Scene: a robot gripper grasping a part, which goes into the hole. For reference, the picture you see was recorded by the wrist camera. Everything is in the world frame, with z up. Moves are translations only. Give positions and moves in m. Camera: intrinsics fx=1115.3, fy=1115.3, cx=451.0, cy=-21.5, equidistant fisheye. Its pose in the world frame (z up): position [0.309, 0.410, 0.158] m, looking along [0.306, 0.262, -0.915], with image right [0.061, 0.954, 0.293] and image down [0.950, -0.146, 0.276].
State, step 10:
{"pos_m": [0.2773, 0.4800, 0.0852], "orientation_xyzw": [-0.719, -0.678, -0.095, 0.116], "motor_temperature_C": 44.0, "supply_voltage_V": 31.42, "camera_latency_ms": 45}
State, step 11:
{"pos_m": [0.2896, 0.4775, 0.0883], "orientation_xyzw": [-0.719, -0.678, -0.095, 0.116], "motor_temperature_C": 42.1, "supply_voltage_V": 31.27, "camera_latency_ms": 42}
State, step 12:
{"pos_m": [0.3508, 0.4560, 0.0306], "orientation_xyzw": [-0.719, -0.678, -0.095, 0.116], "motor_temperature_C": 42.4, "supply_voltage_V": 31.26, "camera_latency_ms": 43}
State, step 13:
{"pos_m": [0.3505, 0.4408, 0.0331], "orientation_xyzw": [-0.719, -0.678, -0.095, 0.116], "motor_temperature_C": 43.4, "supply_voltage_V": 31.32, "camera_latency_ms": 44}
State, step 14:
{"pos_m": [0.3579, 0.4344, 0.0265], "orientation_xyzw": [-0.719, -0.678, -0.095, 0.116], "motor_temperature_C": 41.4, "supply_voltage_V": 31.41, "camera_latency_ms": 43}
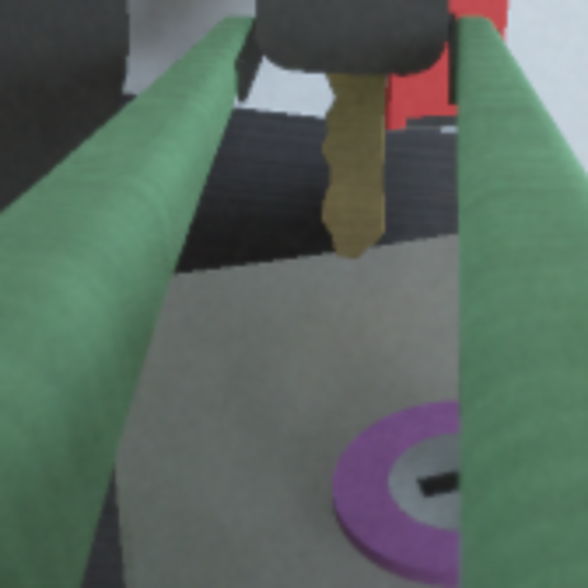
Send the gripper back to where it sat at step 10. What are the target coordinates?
[0.2773, 0.4800, 0.0852]

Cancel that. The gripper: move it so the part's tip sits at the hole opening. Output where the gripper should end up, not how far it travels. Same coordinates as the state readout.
[0.3598, 0.4362, 0.0692]
